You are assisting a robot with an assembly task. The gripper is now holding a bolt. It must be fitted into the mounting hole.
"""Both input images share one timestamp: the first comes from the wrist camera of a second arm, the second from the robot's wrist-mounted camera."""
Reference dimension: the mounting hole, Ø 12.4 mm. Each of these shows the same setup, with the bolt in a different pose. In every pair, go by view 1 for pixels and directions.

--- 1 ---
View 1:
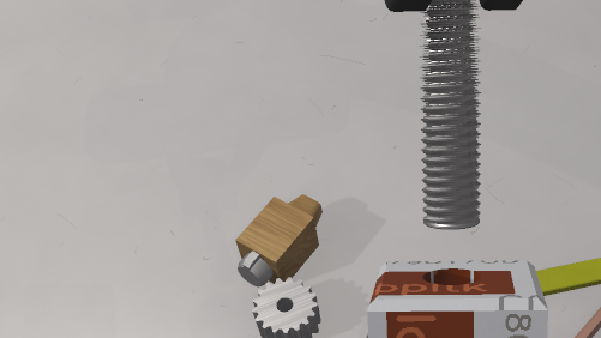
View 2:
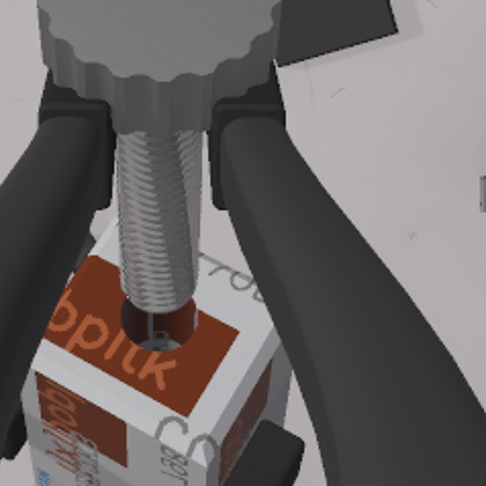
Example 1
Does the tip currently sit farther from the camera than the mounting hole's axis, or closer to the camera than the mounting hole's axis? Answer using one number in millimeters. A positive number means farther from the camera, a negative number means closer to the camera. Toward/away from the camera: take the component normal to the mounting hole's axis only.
0.0
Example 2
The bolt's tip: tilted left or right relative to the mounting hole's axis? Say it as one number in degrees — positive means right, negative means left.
0
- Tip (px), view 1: [451, 223]

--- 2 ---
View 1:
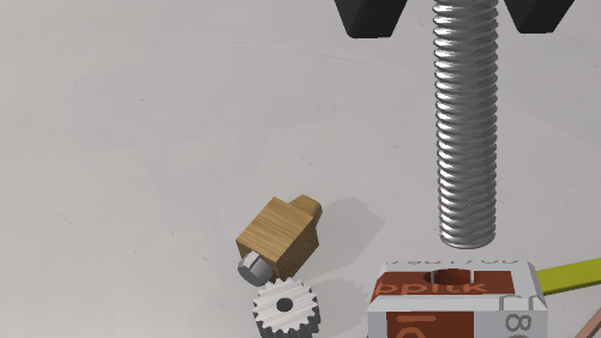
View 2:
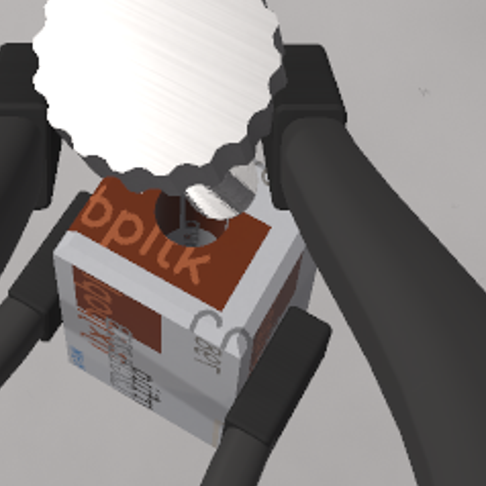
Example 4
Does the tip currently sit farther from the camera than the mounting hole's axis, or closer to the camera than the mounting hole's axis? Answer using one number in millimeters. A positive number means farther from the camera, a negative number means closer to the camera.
3.3
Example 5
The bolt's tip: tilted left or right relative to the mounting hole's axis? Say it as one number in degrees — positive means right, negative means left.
1
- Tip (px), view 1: [467, 236]
